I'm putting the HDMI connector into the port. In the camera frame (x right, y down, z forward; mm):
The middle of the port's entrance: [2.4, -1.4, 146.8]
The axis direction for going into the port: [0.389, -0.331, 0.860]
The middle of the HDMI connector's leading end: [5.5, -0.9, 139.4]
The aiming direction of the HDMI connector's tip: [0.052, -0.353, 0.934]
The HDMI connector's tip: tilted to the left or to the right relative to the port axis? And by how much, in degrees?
left, 19.9°
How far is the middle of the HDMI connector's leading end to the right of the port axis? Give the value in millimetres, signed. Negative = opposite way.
5.6
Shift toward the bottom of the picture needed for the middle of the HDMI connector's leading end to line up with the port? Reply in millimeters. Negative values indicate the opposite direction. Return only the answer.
2.2
